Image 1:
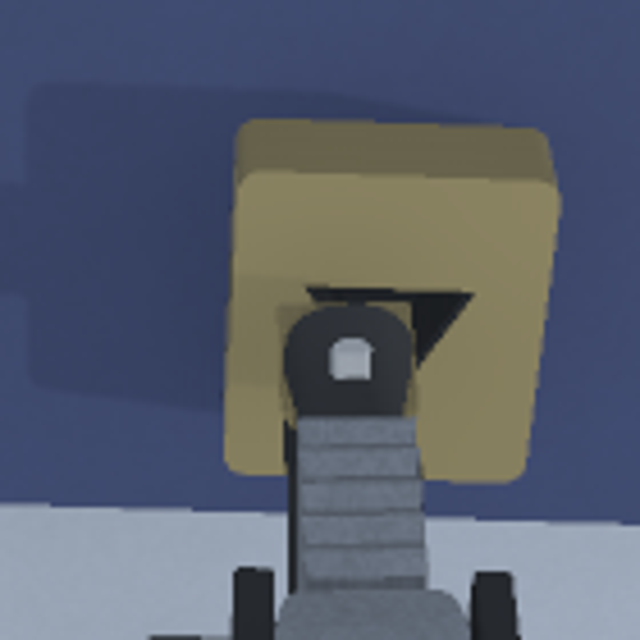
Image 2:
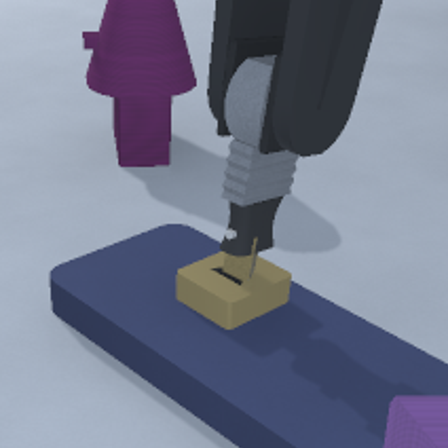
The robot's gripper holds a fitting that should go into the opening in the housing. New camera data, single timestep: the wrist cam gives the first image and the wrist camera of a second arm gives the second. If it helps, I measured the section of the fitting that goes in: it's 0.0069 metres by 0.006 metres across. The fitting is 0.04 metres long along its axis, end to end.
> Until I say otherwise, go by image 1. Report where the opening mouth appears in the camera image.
[386, 333]

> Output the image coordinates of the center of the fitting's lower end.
[342, 333]

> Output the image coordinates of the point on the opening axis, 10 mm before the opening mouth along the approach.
[397, 432]

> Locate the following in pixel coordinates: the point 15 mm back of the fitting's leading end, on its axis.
[353, 518]

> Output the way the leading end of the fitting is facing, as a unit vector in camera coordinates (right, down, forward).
[0.00, -0.74, 0.67]

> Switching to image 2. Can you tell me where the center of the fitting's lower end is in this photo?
[241, 275]

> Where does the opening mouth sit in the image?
[234, 272]

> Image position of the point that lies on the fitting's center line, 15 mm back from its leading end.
[255, 202]

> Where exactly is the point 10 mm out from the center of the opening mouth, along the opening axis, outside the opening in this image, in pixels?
[238, 227]

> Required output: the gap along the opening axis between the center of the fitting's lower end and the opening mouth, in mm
0.6 mm

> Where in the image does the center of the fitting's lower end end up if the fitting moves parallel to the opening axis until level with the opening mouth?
[241, 277]

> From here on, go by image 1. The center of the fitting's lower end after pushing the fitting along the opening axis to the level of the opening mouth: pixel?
[342, 327]

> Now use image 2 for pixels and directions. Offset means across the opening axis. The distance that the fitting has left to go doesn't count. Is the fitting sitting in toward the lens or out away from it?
in

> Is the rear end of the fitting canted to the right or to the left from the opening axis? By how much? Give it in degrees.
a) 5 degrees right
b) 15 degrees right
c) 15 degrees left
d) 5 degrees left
a

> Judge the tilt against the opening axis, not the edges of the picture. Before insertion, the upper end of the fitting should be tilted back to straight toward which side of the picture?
Left

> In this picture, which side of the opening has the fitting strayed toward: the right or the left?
It has strayed toward the right.

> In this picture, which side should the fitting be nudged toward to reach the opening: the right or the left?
It should be nudged toward the left.

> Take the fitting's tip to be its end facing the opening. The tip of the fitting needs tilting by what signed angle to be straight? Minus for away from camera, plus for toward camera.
-6°

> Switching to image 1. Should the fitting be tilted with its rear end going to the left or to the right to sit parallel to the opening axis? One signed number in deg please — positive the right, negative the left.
+1

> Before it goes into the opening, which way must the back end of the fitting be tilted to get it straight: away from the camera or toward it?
The back end must be tilted 7° toward the camera.

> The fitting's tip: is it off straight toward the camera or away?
Toward, by 7°.
